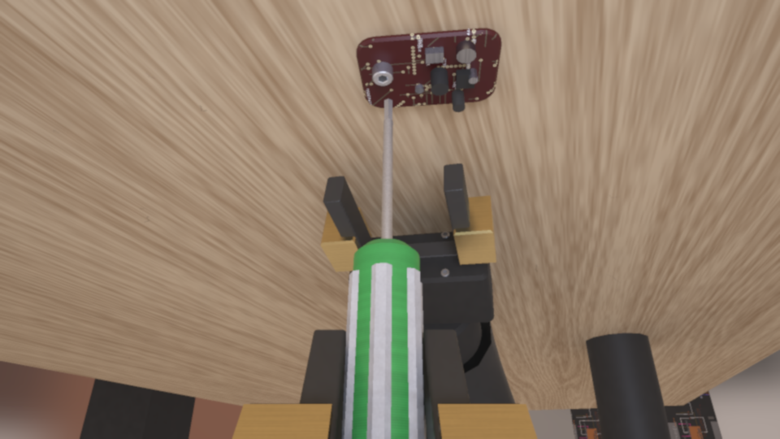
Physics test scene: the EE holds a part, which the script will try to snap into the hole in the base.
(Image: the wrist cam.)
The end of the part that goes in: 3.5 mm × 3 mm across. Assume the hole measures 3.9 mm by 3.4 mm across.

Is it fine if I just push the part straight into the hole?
No. Swing the part's back end 4° further from the camera, pivoting on its tip. Roll it 6° anticlockwise, as seen from its back end. Shift the part 2.2 mm to the left. Then slide it straight in.
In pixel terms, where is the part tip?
[388, 101]
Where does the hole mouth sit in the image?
[382, 79]
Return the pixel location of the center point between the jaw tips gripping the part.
[384, 352]
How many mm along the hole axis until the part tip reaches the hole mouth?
11.1 mm
